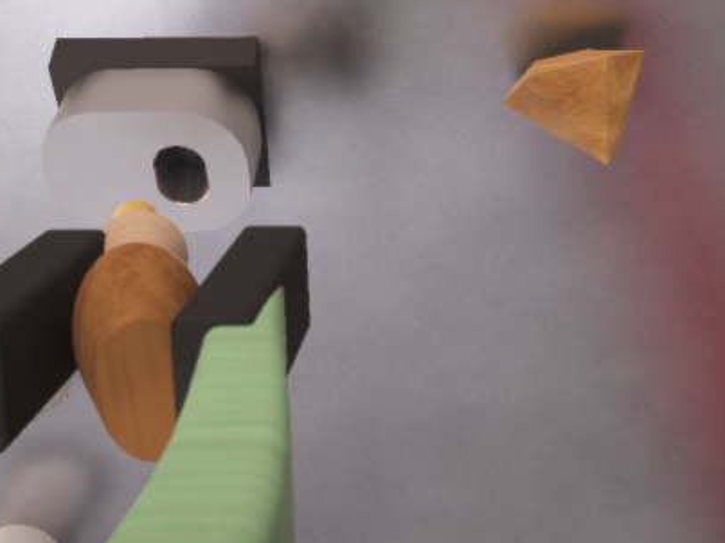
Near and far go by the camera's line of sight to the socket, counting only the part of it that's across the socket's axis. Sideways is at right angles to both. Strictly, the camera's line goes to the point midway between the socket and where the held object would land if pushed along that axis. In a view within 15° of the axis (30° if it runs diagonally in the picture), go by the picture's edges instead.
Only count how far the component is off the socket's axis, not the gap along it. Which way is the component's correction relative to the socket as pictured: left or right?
Right

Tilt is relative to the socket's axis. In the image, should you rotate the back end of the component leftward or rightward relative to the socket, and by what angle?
Leftward, 10°

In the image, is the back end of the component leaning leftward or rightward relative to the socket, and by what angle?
Rightward, 10°

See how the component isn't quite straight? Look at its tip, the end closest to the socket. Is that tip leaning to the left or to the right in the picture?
Left

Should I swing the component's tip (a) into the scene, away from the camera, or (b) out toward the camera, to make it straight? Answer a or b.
b
